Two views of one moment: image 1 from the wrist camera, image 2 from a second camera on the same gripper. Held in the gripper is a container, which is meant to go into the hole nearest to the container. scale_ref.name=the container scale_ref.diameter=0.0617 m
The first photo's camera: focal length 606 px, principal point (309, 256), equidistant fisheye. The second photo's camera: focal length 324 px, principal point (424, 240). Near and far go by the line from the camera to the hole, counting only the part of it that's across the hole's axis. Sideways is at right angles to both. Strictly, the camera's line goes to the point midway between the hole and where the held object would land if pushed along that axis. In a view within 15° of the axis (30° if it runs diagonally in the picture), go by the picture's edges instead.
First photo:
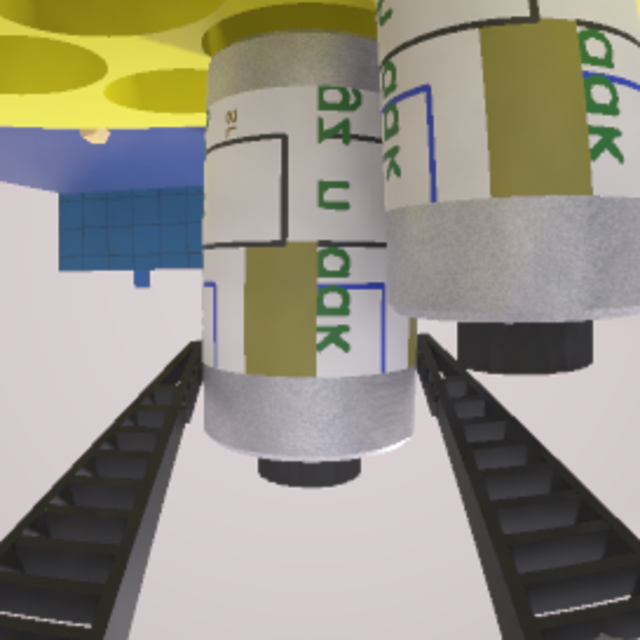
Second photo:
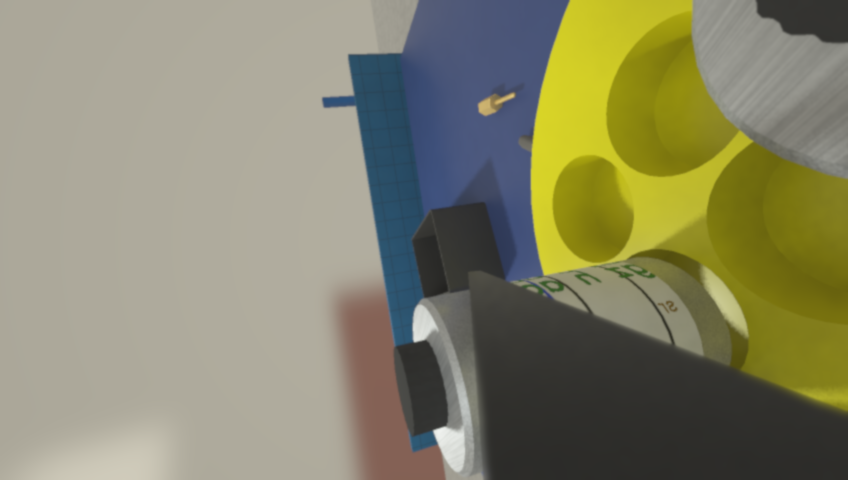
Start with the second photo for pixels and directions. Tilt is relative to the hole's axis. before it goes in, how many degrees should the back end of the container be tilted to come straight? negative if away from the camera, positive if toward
-2°
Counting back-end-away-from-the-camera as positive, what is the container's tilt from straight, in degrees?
-2 degrees
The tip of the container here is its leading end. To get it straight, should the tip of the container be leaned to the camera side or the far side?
Lean it 2° to the camera side.
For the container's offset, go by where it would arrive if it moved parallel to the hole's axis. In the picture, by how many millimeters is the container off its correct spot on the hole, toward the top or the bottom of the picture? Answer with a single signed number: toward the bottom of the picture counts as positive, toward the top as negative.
+2 mm
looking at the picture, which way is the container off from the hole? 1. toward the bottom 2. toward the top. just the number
1
